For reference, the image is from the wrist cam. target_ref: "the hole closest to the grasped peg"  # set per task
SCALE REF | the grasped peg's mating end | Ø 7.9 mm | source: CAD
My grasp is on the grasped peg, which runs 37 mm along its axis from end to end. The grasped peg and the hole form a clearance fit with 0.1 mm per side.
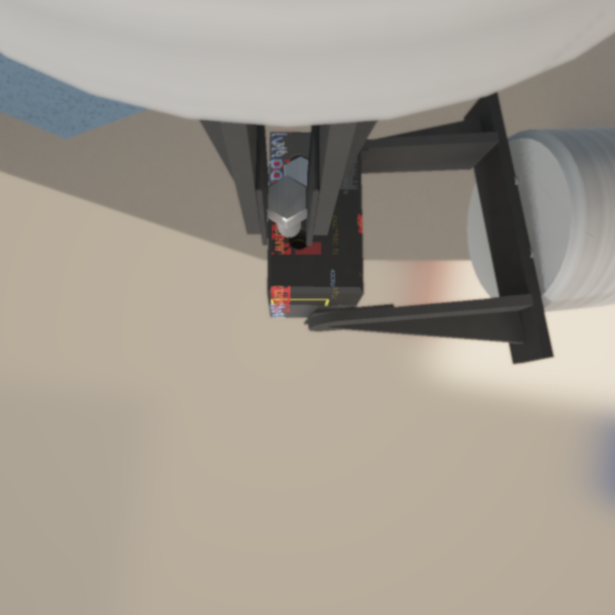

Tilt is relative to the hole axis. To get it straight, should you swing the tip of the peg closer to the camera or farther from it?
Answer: closer
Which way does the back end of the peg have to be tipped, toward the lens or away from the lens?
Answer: Away from the lens
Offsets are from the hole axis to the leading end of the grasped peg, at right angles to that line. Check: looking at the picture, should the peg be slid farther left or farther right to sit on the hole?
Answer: Farther right
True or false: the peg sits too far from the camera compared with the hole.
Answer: True
